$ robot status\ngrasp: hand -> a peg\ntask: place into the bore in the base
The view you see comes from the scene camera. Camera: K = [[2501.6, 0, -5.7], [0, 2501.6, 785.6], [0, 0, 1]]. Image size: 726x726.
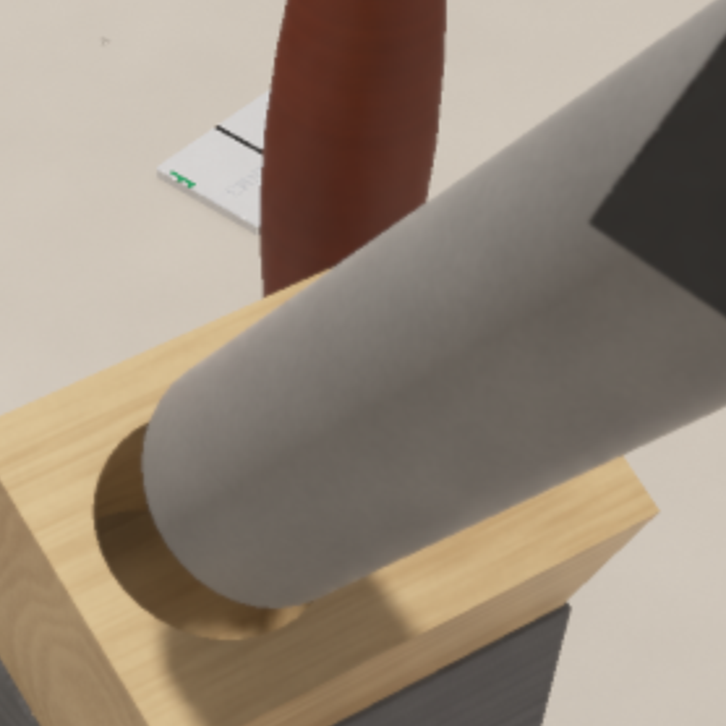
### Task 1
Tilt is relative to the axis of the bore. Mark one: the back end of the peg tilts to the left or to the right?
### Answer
right
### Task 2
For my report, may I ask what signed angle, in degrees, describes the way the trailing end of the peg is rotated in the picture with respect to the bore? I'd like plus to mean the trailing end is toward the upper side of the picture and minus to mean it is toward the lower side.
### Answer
-8°
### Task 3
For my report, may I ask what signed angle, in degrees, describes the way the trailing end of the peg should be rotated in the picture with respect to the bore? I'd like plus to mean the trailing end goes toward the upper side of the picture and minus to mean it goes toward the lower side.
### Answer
+8°
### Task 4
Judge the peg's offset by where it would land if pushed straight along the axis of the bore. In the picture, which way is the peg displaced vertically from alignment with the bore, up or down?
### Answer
Down
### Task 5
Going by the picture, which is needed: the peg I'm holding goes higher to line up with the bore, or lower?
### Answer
higher
